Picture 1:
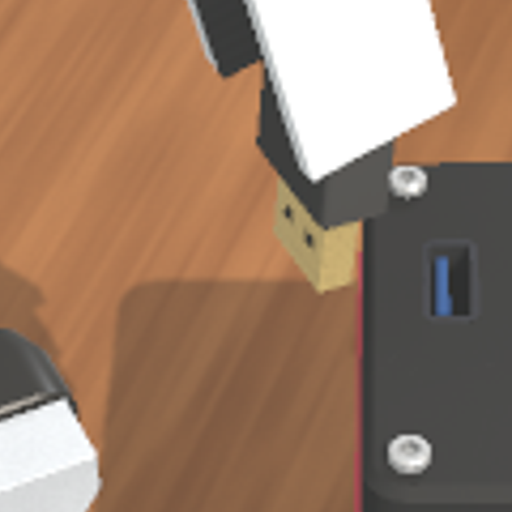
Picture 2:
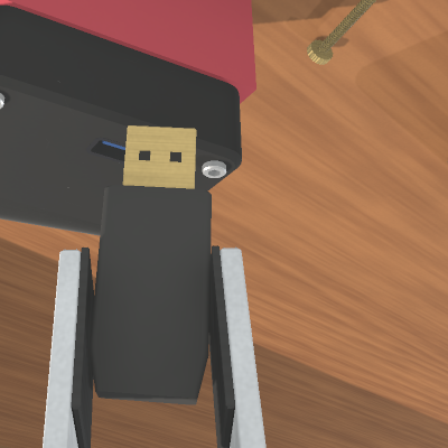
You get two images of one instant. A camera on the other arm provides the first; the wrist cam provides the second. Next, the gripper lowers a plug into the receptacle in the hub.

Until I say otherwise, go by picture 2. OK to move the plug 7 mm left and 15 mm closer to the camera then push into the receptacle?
Not yet. That move goes the wrong way. Tilt the plug's rear end 7° closer to the camera, pivoting on its leading end. Turn it 29° clockwise, as seen from its rear end. Move the plug 7 mm left and 15 mm farther from the camera. Then push it straight in.
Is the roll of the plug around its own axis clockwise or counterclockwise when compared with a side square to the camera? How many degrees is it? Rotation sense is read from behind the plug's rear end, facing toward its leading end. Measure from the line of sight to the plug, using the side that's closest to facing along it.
counterclockwise, 2°
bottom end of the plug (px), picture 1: (311, 258)
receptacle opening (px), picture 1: (450, 280)
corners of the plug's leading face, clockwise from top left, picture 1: (272, 232), (305, 223), (352, 284), (318, 294)
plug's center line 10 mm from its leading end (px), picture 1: (318, 193)
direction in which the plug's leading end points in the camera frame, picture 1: [-0.09, 0.81, 0.59]
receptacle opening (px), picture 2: (123, 154)
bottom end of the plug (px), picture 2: (161, 132)
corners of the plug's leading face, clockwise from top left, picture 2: (127, 124), (196, 127), (195, 139), (128, 135)
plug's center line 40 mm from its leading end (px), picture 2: (148, 372)
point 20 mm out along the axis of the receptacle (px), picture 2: (117, 250)
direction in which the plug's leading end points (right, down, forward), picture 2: [0.08, -0.86, 0.51]
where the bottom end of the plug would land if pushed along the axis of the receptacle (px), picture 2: (162, 112)
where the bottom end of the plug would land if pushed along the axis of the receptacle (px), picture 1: (312, 283)
